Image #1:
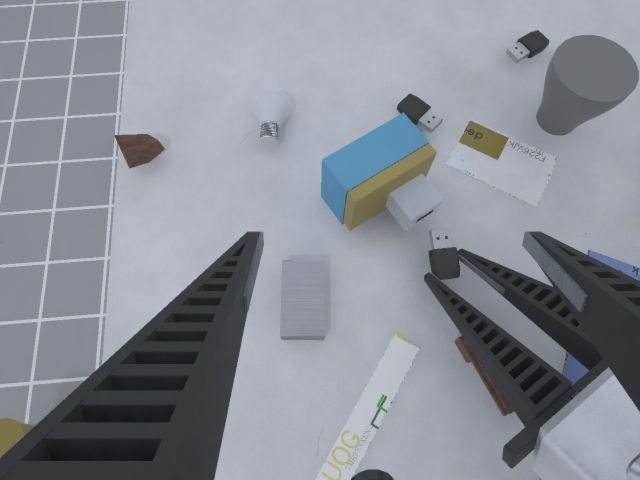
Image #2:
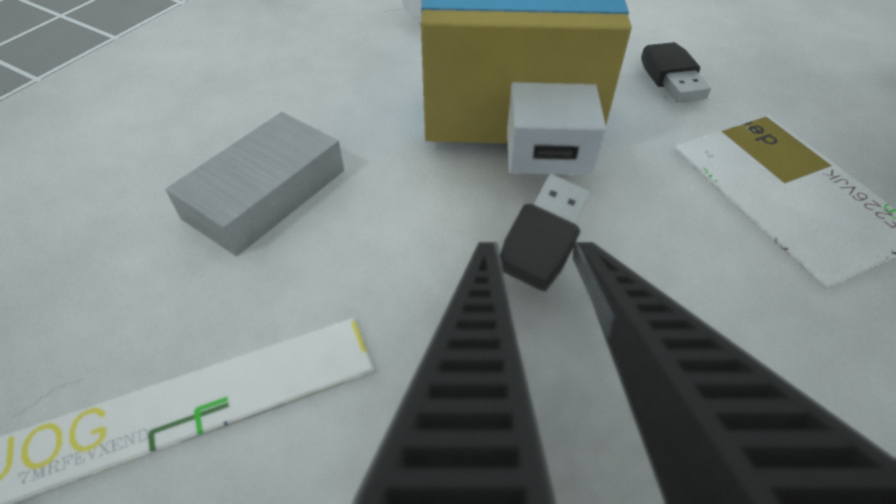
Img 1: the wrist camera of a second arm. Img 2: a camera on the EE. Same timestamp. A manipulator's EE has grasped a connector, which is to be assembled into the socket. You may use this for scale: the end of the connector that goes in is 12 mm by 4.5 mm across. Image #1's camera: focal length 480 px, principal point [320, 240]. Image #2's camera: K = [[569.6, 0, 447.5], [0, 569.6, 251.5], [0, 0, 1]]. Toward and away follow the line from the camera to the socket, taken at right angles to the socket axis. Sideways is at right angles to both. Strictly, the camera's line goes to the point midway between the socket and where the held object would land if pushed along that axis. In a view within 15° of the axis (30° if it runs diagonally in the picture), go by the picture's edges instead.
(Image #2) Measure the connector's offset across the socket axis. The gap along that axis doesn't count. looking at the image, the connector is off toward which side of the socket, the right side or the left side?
the right side
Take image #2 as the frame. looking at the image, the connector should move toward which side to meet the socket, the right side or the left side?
the left side
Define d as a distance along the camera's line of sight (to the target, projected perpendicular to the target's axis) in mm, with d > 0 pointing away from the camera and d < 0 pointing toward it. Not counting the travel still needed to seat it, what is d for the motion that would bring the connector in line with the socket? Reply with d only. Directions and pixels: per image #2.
-3
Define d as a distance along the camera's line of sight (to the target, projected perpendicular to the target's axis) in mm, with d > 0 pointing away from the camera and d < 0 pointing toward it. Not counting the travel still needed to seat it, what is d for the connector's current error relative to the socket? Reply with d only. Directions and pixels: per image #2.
3
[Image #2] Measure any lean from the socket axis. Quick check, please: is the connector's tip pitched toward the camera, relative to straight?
Yes
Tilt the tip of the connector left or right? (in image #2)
Left
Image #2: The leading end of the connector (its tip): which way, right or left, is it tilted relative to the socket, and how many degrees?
Right, 28°
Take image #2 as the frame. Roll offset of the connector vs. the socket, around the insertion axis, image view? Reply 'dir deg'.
cw 6
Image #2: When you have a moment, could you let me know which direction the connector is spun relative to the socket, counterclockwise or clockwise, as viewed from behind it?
Clockwise
